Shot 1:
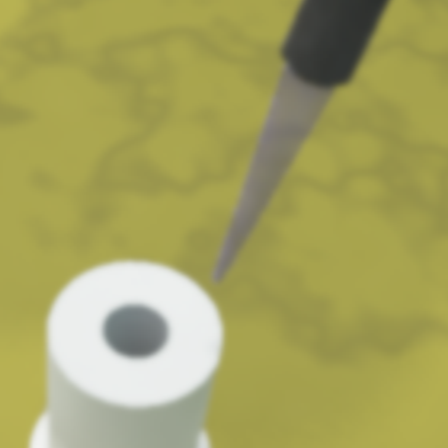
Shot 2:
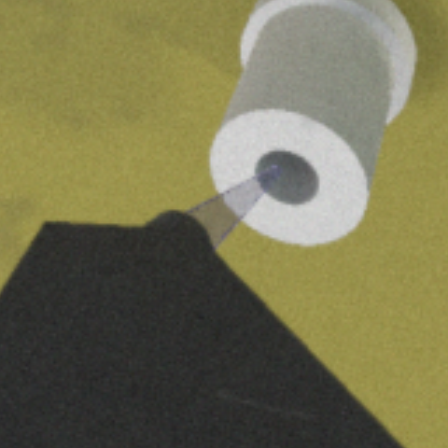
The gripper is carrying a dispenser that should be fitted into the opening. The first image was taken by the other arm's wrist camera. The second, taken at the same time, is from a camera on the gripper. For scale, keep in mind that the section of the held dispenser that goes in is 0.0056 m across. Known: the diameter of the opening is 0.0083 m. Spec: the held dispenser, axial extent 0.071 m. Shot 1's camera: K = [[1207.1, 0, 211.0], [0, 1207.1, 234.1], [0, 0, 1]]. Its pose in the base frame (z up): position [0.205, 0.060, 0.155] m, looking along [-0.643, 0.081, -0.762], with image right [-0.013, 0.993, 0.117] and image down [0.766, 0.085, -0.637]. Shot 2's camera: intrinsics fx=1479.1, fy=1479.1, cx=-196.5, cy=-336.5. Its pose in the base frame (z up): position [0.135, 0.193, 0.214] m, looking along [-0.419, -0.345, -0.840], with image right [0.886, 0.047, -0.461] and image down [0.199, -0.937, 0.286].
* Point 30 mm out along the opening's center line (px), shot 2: (238, 327)
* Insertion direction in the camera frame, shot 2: [0.46, -0.29, 0.84]
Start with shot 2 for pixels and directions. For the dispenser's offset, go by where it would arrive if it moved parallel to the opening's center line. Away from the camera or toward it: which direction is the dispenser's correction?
Away from the camera.
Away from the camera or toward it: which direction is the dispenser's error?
Toward the camera.
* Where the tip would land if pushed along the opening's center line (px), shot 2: (293, 124)
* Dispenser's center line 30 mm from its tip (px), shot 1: (319, 55)
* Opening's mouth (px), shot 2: (287, 177)
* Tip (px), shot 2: (278, 169)
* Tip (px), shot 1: (216, 280)
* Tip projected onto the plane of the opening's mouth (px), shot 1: (206, 332)
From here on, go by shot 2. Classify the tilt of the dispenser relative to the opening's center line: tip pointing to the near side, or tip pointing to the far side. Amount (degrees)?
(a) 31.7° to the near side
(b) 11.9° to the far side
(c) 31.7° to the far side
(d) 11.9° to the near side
b
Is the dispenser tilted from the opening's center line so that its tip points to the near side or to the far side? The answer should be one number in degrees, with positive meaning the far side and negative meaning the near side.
11.9
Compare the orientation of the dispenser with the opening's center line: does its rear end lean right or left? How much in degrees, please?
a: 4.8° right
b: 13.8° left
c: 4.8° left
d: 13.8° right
b
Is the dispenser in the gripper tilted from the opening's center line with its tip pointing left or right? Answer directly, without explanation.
Right
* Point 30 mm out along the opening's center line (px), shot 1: (157, 155)
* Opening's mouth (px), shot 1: (135, 330)
